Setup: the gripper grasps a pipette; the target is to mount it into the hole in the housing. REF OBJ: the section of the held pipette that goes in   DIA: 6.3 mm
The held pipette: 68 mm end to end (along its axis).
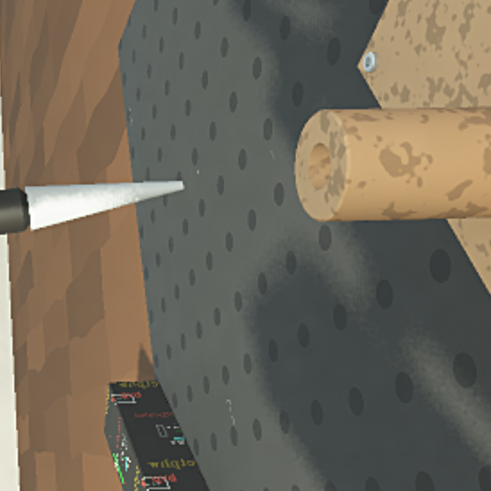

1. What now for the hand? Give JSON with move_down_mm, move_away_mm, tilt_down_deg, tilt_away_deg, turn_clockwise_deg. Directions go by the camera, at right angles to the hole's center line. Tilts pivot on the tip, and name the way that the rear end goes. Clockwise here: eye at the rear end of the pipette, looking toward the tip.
{"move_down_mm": -2.4, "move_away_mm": 16.0, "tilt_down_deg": -7, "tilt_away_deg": -4, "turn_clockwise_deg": 0}

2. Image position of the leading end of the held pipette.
(182, 185)

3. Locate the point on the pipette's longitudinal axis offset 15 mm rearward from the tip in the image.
(76, 201)

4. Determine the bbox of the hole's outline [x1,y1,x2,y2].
[308, 142, 330, 189]

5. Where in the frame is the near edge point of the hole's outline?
(330, 165)

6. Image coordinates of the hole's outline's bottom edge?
(318, 189)

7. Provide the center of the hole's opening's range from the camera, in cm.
14.3 cm

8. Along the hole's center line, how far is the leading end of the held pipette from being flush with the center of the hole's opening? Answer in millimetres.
27.6 mm

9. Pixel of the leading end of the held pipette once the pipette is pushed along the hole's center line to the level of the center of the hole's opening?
(373, 181)

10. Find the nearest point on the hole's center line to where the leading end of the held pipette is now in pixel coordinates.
(151, 169)
